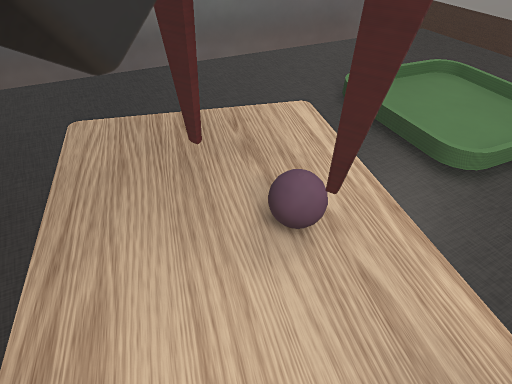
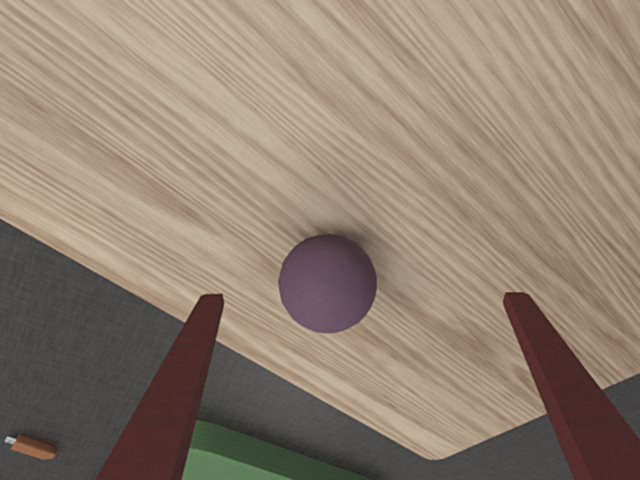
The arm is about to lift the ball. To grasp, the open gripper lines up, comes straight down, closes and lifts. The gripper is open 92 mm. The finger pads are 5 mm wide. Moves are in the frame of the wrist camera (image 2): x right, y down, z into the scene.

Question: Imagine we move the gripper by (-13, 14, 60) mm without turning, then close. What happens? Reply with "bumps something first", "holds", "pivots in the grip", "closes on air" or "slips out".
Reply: slips out

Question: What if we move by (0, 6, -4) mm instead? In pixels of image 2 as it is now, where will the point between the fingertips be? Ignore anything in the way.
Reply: (363, 316)

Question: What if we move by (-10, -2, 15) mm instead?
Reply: (332, 285)

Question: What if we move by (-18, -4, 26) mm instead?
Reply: (310, 277)

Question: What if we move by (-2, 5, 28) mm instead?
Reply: (350, 301)
